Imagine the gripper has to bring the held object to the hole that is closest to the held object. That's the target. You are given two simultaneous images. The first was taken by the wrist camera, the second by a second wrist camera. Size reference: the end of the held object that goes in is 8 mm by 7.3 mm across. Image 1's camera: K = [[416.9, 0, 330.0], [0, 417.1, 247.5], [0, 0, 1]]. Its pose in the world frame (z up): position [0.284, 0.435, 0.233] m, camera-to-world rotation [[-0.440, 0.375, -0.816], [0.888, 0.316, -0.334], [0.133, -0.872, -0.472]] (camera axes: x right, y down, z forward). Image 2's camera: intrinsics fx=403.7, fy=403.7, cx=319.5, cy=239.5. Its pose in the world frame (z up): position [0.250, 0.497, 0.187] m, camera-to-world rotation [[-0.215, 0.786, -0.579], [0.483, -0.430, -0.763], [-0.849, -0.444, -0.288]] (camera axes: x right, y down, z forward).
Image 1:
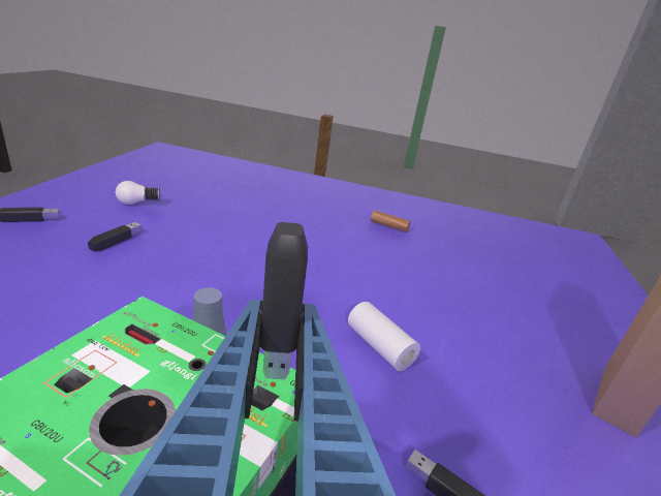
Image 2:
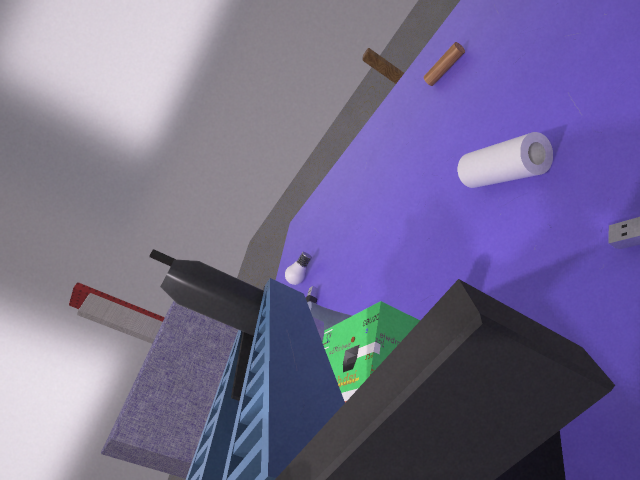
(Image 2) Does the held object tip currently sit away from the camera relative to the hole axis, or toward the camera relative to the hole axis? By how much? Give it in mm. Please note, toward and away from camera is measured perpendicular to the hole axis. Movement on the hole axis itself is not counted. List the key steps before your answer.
Image 2: leading end at (317, 338), hole at (350, 359)
Image 1: leading end at (276, 370), hole at (261, 398)
Let g be the gap along the axis, d the offset away from image 2's camera, and s the offset downward in image 2
s ≈ -1.7 mm
In image 2 it looks 11.2 mm out along the axis: 0.89 g + 0.46 d = 11.2
In image 1 it looks 3.8 mm across the axis (right is positive): -0.58 d - 0.82 s = 3.8
Solving: g = 14.7 mm, d = -4.1 mm
Final answer: Toward, 4.1 mm
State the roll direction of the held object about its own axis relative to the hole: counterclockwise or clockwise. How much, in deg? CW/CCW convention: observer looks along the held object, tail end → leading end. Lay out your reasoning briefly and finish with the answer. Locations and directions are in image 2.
Across its leading end, its midline runs from (311, 347) to (324, 330)
Matched to the hole, that would run from (311, 342) to (324, 335)
So it's rolled about 29° counterclockwise
Final answer: Counterclockwise, 29 degrees
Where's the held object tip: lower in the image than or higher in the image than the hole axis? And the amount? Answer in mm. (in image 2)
Higher, 1.7 mm
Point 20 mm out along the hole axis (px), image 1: (265, 351)
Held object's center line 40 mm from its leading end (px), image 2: (194, 284)
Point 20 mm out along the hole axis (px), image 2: (296, 335)
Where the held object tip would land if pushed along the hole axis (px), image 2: (357, 356)
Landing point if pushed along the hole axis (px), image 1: (272, 404)
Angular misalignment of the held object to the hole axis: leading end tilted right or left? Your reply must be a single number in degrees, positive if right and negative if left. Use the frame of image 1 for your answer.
0
